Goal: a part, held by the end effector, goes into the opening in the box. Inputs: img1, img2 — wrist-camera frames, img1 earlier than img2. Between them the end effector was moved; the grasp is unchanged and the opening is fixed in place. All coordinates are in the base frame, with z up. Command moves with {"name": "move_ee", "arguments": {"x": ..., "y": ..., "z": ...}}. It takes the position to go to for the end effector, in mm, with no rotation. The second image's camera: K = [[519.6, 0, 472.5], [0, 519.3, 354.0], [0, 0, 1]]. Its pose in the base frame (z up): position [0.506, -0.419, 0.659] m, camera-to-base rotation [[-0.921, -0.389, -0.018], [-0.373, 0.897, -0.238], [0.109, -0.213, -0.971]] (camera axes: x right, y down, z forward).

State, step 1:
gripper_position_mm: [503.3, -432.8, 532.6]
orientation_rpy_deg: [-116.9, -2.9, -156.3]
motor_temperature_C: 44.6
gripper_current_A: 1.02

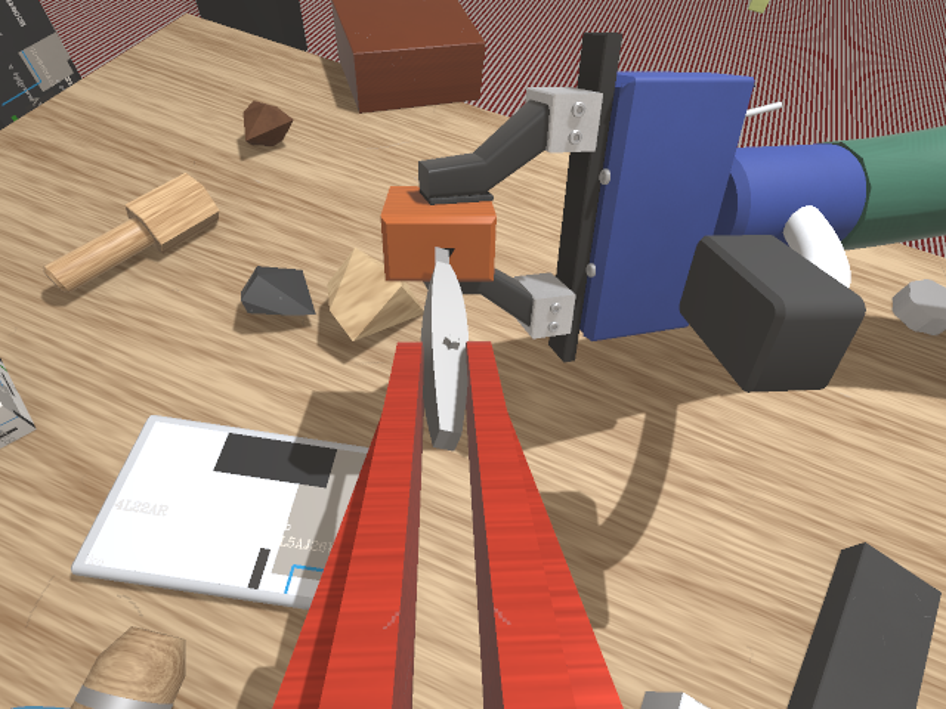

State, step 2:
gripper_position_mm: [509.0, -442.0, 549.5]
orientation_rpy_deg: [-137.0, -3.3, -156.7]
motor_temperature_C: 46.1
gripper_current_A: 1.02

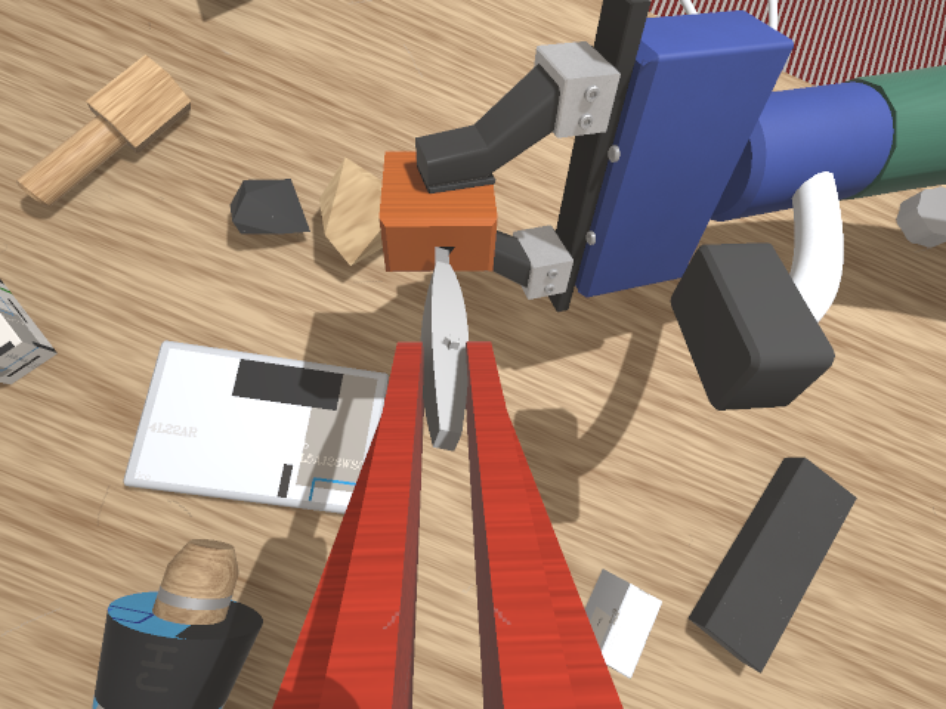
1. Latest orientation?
[-137.0, -3.3, -156.7]
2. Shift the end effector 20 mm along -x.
{"name": "move_ee", "arguments": {"x": 489.0, "y": -442.0, "z": 549.5}}
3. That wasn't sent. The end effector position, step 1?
[503.3, -432.8, 532.6]
